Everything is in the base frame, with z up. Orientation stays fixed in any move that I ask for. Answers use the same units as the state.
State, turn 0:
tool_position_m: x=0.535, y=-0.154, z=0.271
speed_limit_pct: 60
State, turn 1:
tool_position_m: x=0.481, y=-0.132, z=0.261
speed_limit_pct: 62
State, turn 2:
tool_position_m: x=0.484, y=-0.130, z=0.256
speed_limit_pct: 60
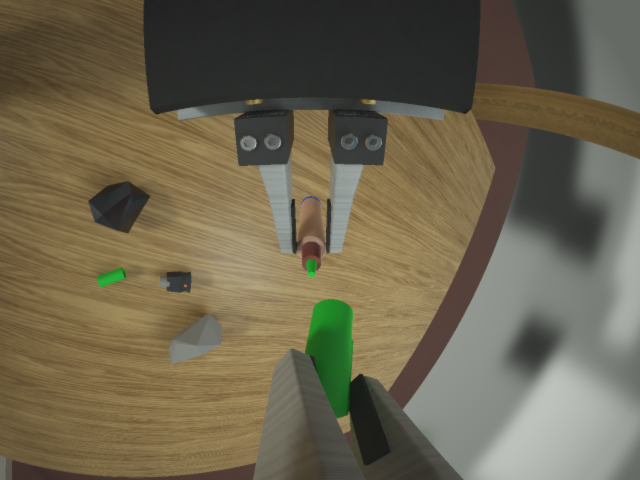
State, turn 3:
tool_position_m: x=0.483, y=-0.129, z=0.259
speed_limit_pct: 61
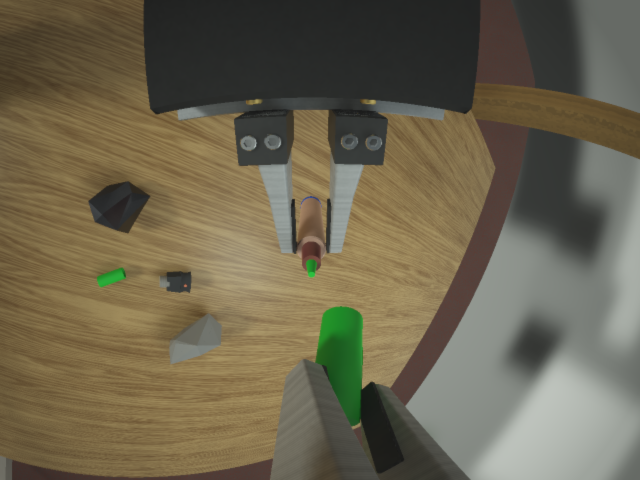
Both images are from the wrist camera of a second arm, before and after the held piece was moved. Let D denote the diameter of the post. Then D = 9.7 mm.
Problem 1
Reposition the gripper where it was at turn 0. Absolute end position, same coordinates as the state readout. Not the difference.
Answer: x=0.535, y=-0.154, z=0.271

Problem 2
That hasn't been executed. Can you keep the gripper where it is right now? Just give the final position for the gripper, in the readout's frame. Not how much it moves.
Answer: x=0.483, y=-0.129, z=0.259
